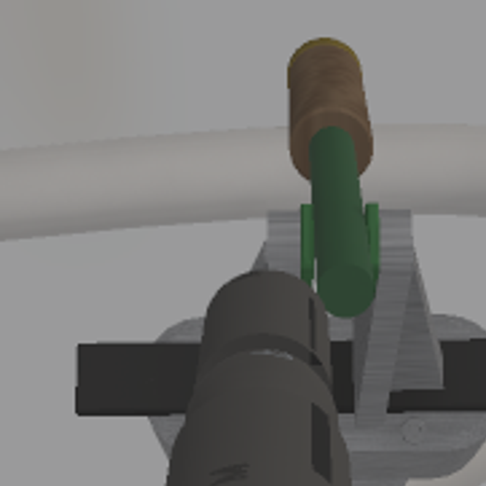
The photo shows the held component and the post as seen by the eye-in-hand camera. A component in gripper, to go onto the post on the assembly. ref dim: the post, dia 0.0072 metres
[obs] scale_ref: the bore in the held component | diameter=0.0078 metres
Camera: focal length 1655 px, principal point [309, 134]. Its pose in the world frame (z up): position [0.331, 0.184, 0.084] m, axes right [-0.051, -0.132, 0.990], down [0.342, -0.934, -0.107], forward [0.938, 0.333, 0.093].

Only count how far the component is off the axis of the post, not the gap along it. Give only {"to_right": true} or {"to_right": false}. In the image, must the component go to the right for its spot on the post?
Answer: {"to_right": true}
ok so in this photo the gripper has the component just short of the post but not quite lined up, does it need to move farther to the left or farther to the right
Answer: farther to the right
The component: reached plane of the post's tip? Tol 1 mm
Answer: no
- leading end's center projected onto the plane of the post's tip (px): [267, 290]
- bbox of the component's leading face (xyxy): [204, 268, 328, 383]
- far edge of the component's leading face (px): [269, 384]
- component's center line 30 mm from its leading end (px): [261, 445]
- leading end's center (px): [266, 327]
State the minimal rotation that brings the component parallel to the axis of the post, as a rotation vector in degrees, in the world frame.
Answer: [0, 0, 1]
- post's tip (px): [345, 291]
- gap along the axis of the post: 11.3 mm
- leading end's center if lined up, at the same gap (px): [349, 328]
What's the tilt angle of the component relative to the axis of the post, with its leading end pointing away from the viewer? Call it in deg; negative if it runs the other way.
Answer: 0.6
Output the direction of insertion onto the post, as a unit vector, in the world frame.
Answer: [0.80, 0.59, 0.10]
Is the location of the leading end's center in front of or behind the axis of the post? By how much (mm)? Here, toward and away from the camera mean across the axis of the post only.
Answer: in front, 0.5 mm
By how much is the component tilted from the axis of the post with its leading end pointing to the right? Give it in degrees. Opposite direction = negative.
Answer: 0.6
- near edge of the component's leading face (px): [263, 268]
